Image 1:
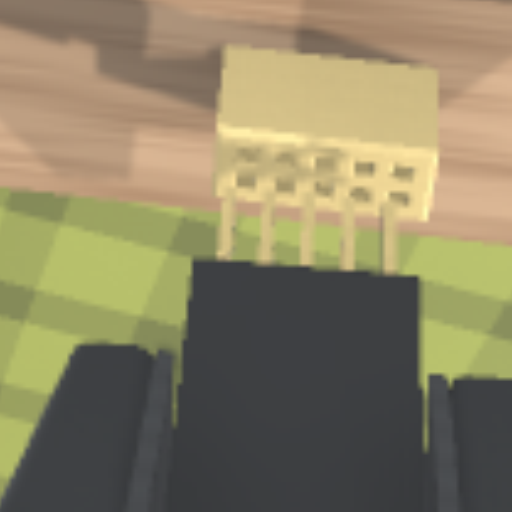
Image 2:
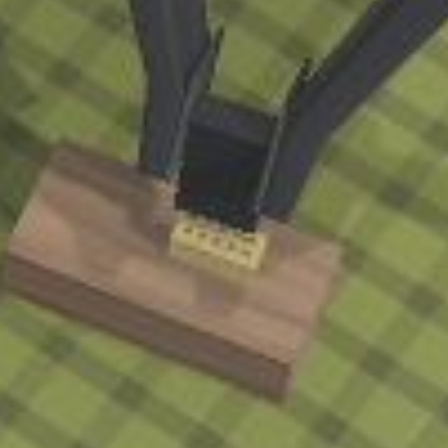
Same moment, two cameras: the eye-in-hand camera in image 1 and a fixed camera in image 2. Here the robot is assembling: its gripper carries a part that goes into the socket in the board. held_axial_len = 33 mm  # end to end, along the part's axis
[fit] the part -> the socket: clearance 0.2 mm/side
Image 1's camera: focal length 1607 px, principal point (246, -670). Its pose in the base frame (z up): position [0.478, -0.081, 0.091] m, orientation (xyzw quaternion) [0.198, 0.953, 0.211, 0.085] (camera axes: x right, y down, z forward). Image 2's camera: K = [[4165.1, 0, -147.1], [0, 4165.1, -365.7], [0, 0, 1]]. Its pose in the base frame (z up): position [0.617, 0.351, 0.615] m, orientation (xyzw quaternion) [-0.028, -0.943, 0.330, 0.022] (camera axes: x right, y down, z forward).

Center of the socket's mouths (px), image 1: (323, 178)
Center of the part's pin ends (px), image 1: (308, 209)
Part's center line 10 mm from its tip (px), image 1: (301, 367)
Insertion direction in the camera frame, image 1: [0.08, -0.44, 0.90]
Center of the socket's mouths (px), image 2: (219, 234)
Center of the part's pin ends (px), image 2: (215, 225)
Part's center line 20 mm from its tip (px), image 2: (227, 161)
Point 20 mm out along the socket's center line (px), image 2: (230, 170)
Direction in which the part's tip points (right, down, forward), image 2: [-0.02, 0.62, 0.78]
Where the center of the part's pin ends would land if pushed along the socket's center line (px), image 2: (214, 232)
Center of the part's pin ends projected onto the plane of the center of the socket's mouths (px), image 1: (310, 177)
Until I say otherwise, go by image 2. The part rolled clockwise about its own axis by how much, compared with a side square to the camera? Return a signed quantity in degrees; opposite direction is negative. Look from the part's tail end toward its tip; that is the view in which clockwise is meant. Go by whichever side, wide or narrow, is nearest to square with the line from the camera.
10
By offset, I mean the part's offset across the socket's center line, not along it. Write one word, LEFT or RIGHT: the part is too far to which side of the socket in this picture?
LEFT
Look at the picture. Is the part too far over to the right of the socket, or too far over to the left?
left
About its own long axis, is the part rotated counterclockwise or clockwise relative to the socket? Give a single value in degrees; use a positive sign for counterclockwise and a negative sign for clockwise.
3
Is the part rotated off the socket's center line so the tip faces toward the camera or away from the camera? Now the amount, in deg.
0 degrees
